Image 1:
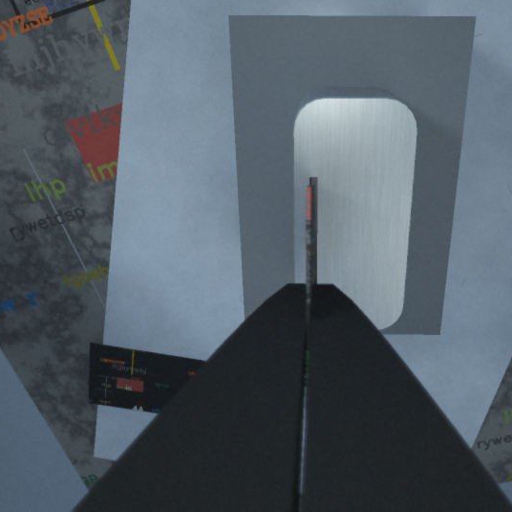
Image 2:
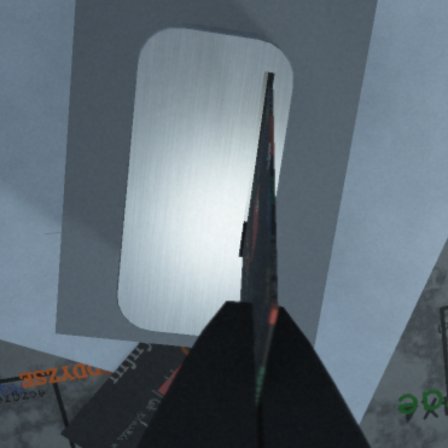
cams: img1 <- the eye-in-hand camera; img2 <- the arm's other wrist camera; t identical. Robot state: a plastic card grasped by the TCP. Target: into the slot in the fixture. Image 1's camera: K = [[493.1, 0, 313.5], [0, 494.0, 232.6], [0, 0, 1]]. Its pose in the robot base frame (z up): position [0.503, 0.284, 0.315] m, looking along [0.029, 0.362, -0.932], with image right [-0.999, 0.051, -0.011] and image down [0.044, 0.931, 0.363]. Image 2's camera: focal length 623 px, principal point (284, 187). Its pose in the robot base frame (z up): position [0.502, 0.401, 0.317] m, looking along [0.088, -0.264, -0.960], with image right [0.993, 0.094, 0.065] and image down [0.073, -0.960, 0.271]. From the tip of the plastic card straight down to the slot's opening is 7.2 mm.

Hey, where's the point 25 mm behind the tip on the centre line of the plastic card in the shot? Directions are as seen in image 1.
(312, 269)

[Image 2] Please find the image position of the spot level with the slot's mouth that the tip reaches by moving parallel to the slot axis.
(256, 166)

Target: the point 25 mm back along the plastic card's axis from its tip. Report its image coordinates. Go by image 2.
(255, 222)

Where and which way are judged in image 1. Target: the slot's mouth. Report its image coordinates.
(313, 248)

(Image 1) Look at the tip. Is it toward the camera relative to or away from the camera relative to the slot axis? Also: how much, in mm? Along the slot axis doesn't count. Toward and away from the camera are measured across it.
0.7 mm away

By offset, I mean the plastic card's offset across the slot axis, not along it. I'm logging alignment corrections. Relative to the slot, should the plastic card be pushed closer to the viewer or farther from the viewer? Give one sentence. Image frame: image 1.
It should be pushed closer to the viewer.

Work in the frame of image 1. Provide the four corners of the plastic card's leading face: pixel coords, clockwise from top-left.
(312, 187), (314, 187), (313, 324), (311, 324)

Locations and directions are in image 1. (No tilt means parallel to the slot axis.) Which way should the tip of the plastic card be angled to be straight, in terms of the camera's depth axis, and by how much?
Toward the camera, 15°

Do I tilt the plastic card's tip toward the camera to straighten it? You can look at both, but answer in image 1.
Yes.

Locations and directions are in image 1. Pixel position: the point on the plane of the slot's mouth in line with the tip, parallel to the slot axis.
(313, 249)

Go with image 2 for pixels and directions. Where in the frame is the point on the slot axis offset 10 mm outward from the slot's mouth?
(256, 177)

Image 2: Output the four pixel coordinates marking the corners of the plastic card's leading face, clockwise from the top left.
(268, 87), (272, 87), (246, 246), (243, 245)

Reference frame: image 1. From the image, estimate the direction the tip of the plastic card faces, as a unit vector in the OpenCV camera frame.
[0.01, -0.10, 0.99]

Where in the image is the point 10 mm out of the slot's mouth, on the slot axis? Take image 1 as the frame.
(313, 258)

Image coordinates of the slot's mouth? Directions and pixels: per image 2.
(255, 168)

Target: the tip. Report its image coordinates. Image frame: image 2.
(256, 172)

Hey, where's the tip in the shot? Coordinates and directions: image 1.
(313, 257)

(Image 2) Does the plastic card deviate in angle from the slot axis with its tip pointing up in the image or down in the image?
Up
